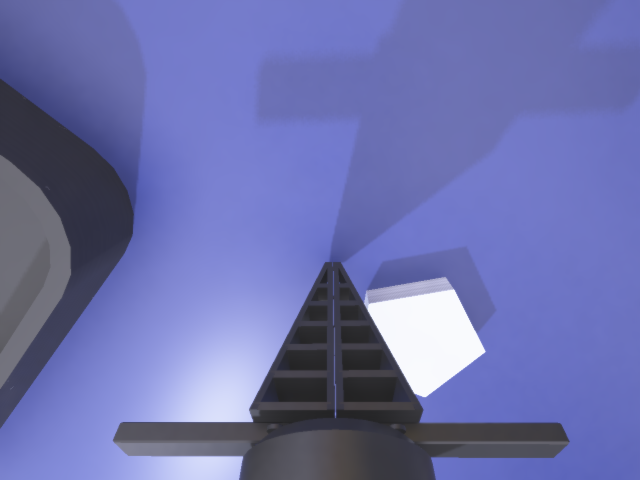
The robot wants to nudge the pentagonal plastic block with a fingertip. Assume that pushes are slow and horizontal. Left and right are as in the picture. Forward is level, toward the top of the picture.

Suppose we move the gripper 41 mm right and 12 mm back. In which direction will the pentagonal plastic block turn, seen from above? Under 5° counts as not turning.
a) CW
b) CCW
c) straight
a

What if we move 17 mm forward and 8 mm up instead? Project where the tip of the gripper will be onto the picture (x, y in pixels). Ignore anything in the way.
(333, 239)

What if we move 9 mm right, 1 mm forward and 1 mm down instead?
(352, 265)

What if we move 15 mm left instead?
(300, 267)
